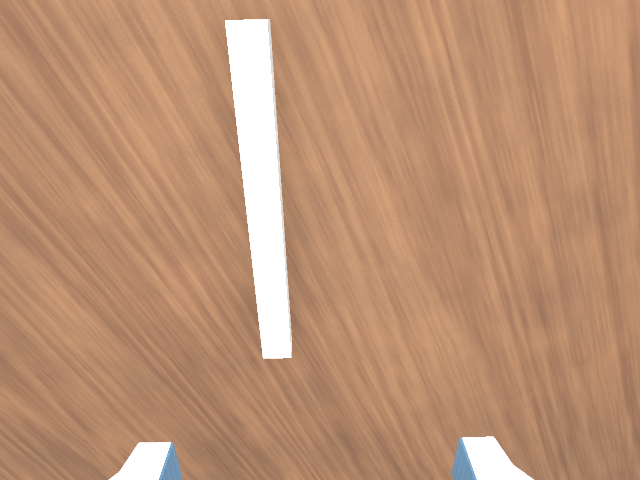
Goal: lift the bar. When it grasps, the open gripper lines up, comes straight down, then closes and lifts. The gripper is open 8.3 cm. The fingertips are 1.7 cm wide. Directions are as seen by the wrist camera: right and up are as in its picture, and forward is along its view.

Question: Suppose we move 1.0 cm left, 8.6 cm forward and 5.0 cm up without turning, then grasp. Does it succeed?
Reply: No
